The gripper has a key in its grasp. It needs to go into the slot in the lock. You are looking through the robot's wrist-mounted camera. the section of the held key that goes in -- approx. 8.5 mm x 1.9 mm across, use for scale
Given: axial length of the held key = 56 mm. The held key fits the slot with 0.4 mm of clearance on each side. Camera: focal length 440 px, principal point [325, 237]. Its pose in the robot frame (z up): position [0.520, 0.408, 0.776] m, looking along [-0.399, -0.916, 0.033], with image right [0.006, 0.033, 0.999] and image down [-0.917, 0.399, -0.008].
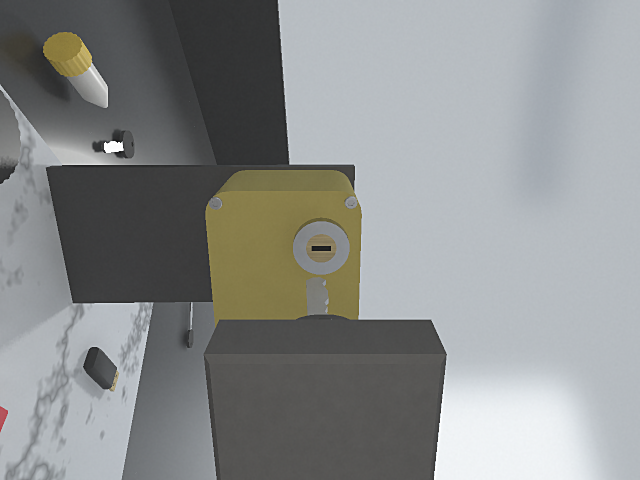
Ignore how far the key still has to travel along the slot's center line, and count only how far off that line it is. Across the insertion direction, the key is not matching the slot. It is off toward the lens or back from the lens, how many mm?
Back from the lens, 1.0 mm.

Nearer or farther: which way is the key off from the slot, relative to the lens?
Farther

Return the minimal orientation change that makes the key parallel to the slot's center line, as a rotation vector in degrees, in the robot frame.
[-2, 0, 1]

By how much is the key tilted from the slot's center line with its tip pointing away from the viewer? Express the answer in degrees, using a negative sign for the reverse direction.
1

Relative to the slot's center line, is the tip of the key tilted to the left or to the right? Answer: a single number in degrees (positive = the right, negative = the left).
-2

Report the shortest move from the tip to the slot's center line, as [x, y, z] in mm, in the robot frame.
[1.1, -0.1, 2.8]

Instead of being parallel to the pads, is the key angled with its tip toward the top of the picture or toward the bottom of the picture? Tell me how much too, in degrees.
2° down

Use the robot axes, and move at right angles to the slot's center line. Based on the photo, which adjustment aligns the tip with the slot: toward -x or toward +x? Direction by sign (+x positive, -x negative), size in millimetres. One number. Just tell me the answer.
1.1

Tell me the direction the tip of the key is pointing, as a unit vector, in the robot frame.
[-0.11, -0.99, -0.03]

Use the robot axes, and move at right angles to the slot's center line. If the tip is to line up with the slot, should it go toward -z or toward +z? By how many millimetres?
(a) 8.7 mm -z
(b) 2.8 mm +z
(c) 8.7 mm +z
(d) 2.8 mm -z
b
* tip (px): [316, 279]
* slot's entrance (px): [321, 248]
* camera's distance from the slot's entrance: 20.9 cm
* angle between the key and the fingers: 4°
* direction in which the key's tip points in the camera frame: [-0.06, -0.30, 0.95]
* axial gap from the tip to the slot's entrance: 33.2 mm
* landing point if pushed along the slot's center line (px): [315, 250]
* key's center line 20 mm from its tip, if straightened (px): [317, 302]
